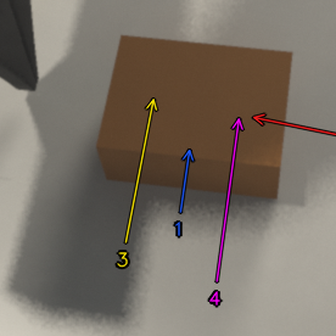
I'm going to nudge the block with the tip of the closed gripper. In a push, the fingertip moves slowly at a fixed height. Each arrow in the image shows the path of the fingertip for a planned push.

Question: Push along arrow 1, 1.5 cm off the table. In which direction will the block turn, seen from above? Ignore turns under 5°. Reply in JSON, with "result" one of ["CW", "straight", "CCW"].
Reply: {"result": "straight"}
